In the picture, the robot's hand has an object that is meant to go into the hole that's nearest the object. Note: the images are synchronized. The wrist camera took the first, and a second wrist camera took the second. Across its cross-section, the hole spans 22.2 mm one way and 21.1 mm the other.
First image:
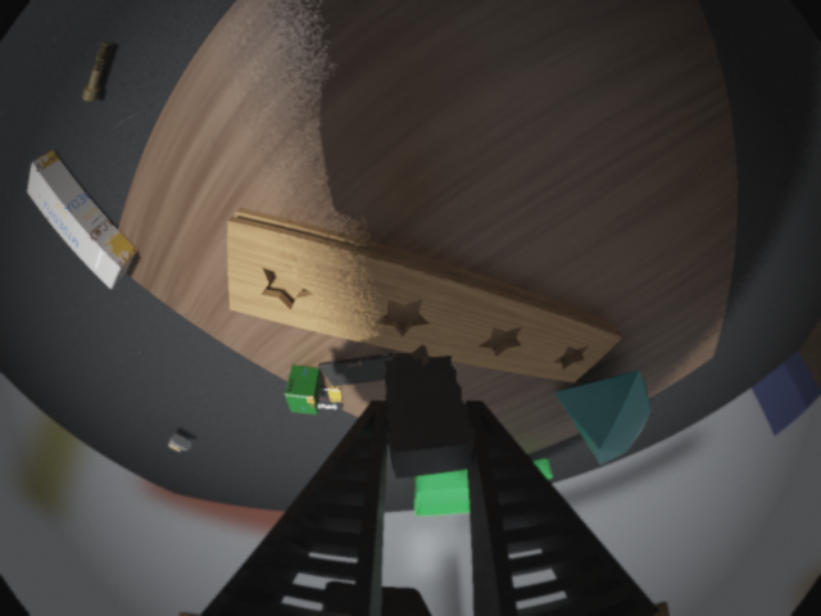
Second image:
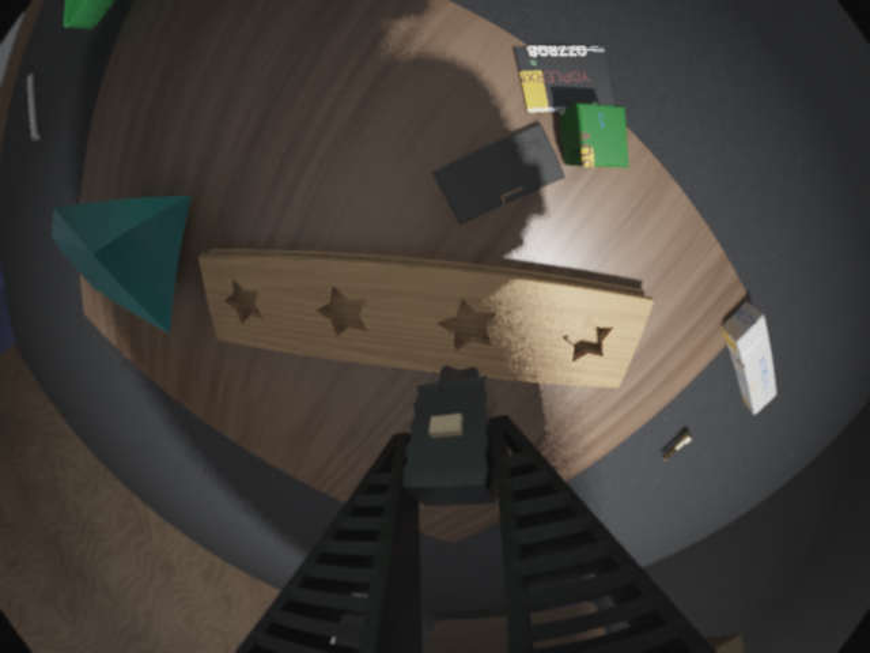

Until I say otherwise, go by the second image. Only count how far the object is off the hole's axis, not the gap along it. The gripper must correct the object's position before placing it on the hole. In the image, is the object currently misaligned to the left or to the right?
To the left

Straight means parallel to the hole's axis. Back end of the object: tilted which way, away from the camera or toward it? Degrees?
Away from the camera, 11°

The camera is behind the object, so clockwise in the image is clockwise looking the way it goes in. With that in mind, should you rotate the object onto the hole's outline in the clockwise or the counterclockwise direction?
Rotate it in the clockwise direction.

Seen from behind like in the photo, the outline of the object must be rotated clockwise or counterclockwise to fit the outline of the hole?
clockwise

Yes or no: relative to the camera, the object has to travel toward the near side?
Yes

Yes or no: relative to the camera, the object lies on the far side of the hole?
Yes
